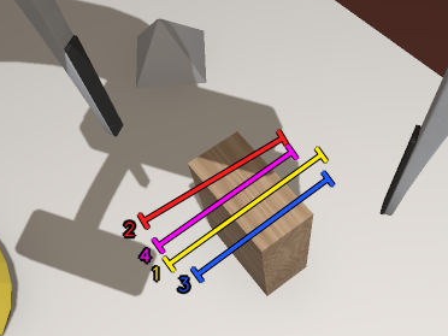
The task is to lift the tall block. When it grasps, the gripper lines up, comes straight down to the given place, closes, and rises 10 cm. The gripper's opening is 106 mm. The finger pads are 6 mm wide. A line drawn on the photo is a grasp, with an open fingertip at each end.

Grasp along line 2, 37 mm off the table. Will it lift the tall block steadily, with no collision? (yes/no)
no
